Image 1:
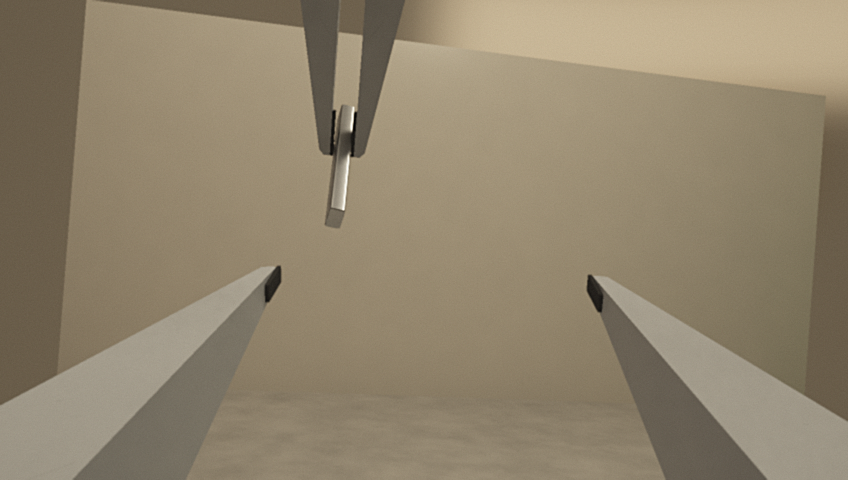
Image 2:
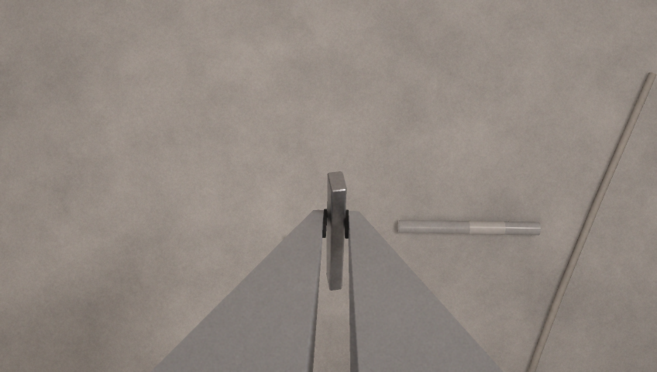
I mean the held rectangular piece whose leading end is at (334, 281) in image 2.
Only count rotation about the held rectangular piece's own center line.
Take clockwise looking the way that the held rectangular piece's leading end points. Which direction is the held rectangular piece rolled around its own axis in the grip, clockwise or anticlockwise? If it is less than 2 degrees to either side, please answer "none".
anticlockwise
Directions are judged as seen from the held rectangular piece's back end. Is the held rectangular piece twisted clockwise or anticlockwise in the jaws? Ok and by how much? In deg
11 degrees anticlockwise
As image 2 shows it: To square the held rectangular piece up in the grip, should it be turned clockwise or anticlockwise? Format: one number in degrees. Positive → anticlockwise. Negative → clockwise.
-11
